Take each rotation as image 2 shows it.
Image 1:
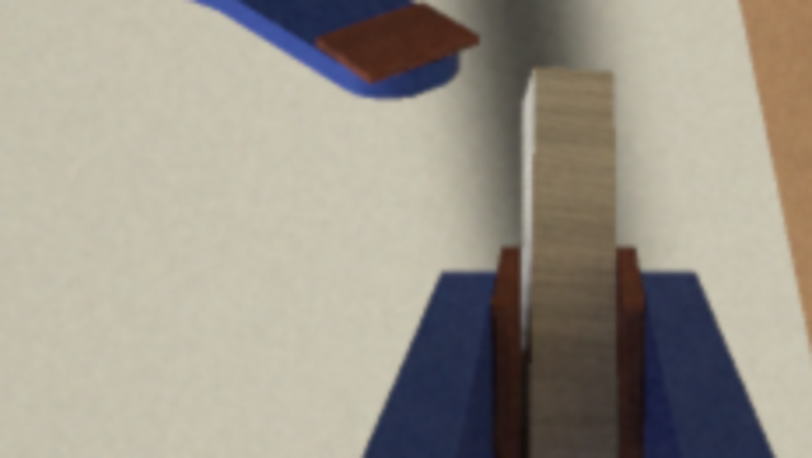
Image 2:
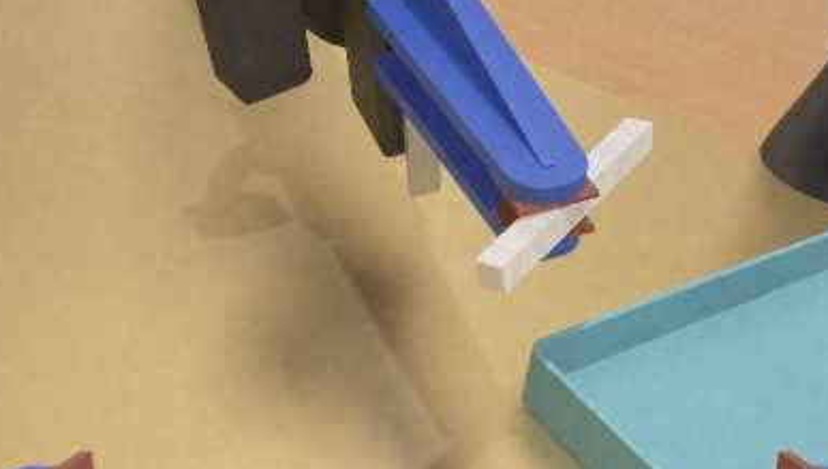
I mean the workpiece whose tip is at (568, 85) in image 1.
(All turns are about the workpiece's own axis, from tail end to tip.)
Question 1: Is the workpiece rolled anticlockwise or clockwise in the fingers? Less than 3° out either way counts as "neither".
Anticlockwise
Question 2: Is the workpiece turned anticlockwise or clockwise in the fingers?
Anticlockwise
